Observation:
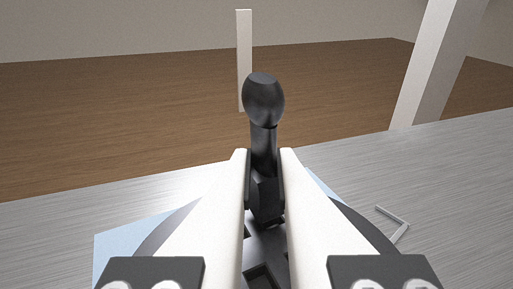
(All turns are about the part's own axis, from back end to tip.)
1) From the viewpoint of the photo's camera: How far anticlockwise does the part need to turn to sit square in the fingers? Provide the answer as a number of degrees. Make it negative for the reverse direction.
-26

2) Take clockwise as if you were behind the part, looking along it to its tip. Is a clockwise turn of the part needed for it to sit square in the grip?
Yes
